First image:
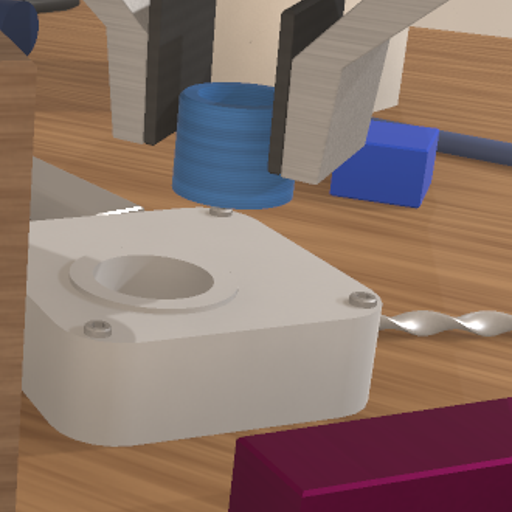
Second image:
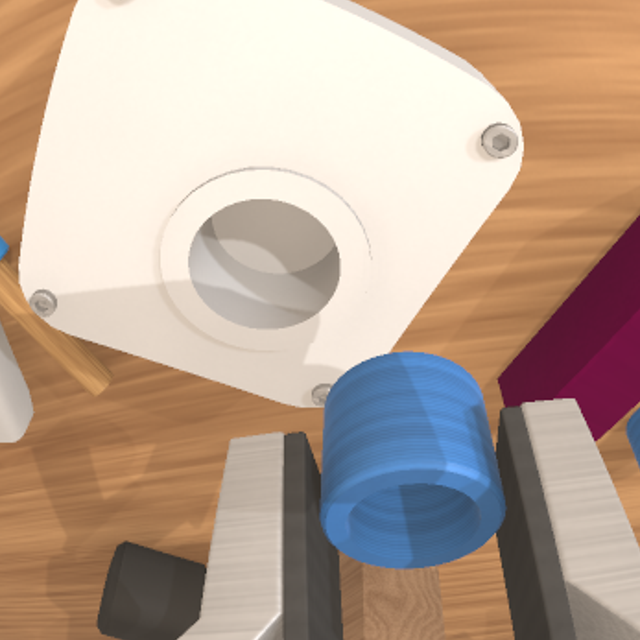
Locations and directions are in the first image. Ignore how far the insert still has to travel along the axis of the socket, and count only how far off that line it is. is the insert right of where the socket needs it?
yes
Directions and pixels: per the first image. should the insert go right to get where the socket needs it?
no
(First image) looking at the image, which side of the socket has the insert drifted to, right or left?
right
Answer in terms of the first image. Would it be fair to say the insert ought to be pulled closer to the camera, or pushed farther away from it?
pushed
